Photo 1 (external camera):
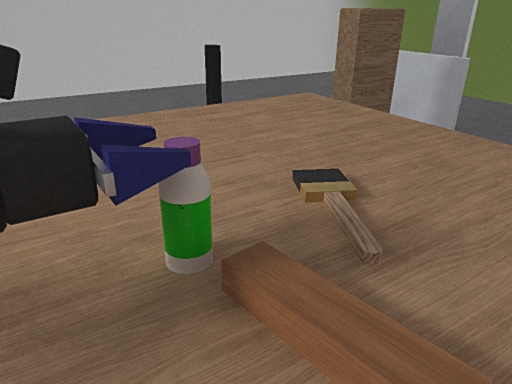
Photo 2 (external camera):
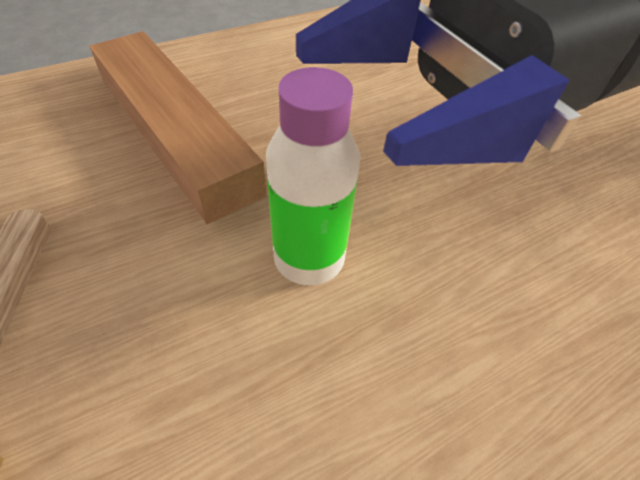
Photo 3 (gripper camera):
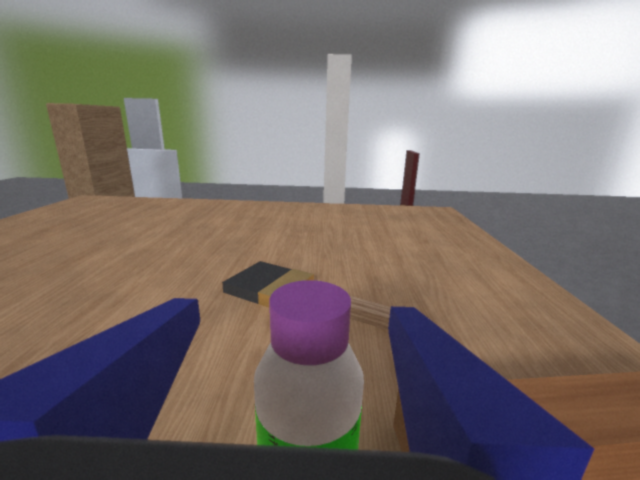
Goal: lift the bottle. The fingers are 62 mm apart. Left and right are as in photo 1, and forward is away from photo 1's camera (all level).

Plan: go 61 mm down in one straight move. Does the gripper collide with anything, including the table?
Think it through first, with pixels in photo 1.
Path of the gripper's tip: (170, 143) to (176, 213)
Height above the table: 107 mm to 46 mm
Nothing is in the way.
Answer: No.
